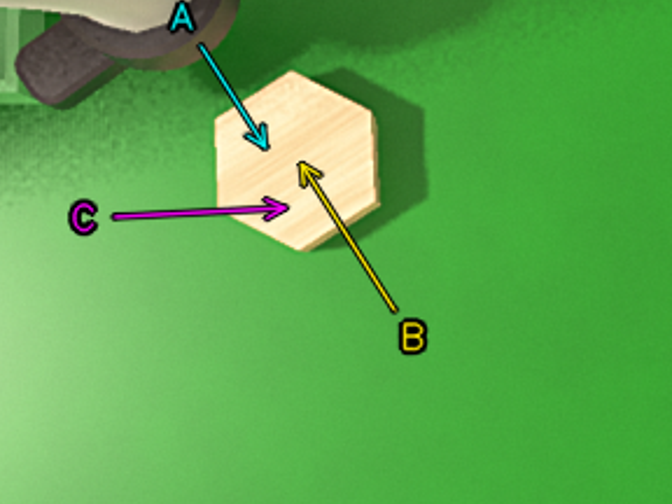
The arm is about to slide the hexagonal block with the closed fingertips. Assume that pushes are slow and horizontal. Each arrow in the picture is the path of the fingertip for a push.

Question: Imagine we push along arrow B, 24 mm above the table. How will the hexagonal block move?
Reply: It slides along with almost no turn.
